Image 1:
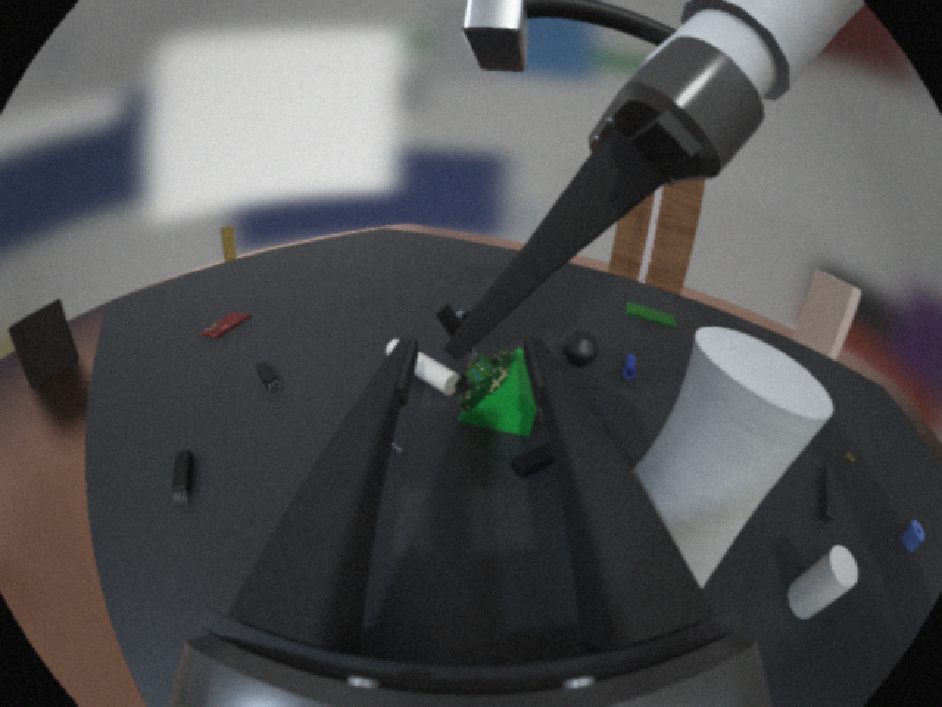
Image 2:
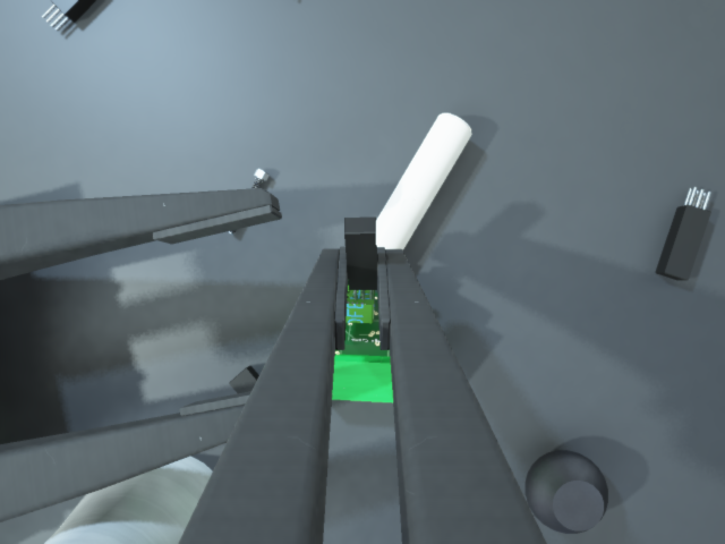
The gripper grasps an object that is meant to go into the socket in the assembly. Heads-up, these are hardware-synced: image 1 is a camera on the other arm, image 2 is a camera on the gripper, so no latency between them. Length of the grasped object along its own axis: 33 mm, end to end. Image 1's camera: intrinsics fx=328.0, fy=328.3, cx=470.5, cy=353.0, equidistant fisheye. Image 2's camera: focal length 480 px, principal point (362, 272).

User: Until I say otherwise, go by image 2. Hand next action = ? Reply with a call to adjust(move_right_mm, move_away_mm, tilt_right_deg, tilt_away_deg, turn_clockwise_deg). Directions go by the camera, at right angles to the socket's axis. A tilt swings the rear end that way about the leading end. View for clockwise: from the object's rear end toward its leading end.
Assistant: adjust(-2.7, 1.5, 2, 15, 4)
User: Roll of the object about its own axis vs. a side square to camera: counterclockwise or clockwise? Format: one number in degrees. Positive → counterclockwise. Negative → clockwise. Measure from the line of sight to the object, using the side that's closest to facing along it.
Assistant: -2
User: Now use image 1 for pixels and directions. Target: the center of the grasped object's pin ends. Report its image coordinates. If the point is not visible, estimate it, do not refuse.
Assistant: (475, 359)
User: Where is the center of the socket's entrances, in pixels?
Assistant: (473, 364)
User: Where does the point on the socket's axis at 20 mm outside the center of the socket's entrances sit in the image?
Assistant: (445, 338)
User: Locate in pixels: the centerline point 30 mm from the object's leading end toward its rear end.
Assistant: (444, 312)
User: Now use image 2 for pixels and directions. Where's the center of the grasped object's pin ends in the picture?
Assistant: (363, 295)
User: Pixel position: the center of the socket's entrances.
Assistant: (355, 294)
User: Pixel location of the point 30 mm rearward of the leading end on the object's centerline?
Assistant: (360, 231)
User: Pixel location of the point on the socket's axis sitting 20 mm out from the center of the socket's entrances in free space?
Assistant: (354, 242)
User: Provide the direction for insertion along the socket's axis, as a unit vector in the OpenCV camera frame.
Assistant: [0.00, 0.80, 0.59]
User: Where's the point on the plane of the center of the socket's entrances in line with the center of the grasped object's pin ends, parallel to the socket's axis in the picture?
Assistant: (363, 297)
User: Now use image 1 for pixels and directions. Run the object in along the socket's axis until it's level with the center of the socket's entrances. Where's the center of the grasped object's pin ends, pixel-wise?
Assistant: (476, 360)
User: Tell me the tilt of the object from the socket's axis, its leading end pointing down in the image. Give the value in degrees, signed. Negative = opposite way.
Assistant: 13
